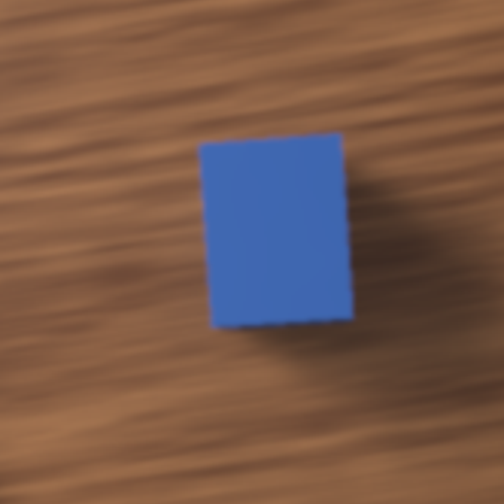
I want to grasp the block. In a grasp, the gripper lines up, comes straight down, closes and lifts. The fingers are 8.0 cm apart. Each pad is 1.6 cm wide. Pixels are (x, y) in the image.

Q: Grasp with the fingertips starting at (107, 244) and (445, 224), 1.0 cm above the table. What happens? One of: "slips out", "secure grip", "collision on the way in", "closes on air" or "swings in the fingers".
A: secure grip
